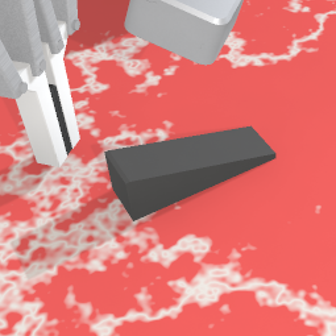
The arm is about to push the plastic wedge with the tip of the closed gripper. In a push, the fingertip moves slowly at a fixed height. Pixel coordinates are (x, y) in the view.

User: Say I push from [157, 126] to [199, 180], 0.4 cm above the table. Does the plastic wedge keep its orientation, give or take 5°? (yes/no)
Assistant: no
